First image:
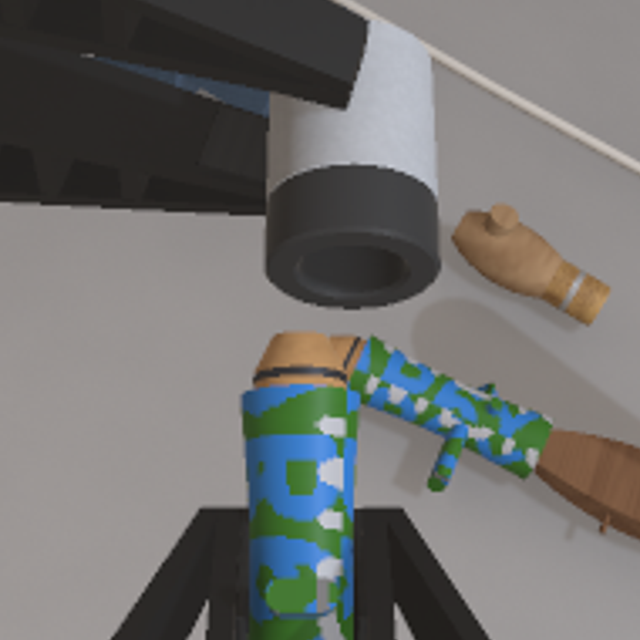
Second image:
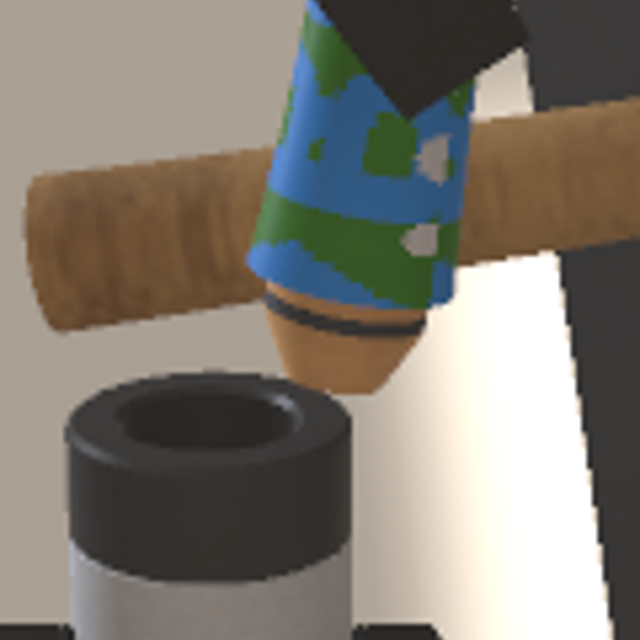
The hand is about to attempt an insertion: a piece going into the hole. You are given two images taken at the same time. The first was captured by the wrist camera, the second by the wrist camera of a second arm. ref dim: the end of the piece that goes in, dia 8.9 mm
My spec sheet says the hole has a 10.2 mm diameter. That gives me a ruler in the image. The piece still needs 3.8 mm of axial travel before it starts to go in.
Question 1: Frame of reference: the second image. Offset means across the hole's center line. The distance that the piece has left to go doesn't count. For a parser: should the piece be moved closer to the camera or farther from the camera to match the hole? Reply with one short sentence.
It should be moved farther from the camera.
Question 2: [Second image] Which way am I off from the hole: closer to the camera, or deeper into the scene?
Closer to the camera.
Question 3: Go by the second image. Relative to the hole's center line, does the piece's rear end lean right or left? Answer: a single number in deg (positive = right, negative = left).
10
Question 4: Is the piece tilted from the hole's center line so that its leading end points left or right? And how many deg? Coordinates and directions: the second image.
left, 10°
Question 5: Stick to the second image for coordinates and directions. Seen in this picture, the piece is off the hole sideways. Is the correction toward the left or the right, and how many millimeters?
Toward the left, 7 mm
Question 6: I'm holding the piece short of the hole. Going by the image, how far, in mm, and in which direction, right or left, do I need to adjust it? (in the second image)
7 mm, left
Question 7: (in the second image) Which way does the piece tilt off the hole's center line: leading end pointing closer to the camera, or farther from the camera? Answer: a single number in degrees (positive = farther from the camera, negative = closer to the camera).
-2
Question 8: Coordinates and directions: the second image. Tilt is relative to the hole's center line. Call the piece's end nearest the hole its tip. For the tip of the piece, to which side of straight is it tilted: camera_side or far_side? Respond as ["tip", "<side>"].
["tip", "camera_side"]
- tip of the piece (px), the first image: [299, 338]
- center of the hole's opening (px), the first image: [352, 272]
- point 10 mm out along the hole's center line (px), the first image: [352, 370]
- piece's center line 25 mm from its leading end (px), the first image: [301, 595]
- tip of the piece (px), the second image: [333, 379]
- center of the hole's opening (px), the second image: [208, 416]
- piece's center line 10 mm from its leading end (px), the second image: [363, 205]
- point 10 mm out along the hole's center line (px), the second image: [206, 251]
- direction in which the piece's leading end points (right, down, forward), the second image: [-0.15, 0.98, 0.13]
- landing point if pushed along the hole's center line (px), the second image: [333, 442]
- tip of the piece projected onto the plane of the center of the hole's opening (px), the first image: [300, 303]
